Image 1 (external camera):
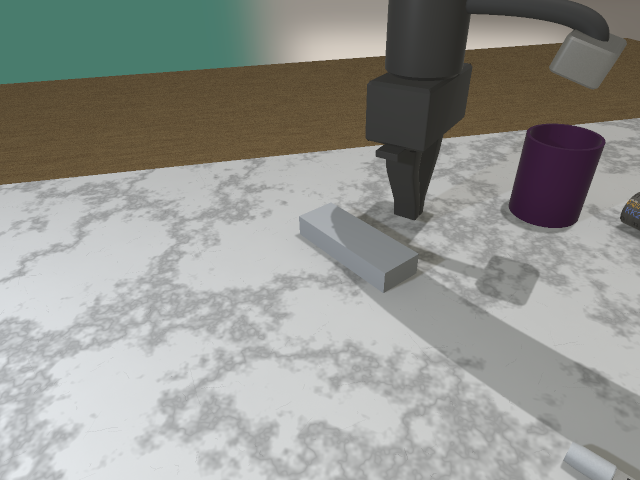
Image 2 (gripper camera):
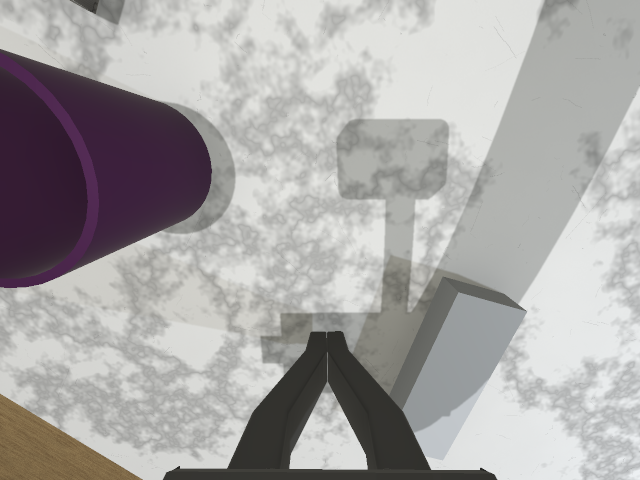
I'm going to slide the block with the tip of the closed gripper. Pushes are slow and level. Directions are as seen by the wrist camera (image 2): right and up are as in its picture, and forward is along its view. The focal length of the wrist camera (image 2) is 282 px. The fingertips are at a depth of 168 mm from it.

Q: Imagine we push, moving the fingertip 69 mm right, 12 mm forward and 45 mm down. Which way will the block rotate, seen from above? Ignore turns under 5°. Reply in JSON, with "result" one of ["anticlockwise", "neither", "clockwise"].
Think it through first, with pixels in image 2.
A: The push goes from (327, 347) to (435, 410).
In image 2, it goes mostly right.
The center of mass is at (442, 372).
The push's line passes below the center of mass.
Pushing right, below the center of mass, turns it counterclockwise.
Answer: {"result": "anticlockwise"}
